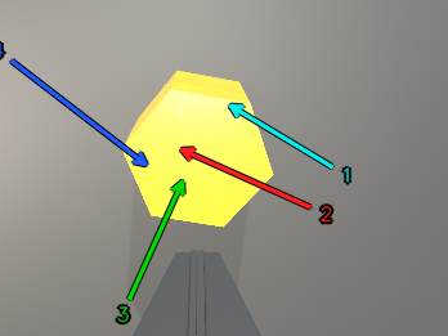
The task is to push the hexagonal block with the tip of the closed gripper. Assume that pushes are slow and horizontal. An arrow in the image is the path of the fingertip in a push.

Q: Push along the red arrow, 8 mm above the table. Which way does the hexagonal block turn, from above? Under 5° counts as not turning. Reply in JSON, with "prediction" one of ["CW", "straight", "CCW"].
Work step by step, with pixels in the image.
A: The push goes from [309, 207] to [182, 149].
In the image, it goes mostly left.
The center of mass is at [198, 143]. Projected to the push's height, it's at [198, 135].
The push's line passes below the center of mass.
Pushing left, below the center of mass, turns it clockwise.
Answer: {"prediction": "CW"}
